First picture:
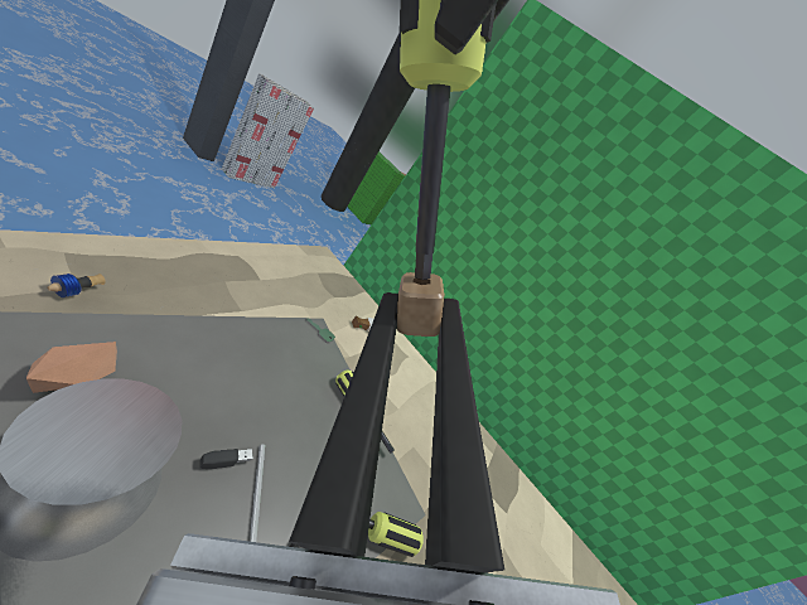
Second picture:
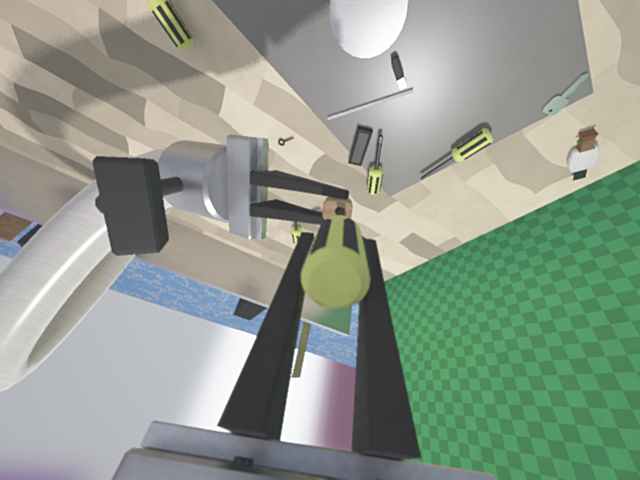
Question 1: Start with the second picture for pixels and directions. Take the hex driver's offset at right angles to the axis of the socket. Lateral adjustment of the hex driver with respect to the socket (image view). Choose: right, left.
Left
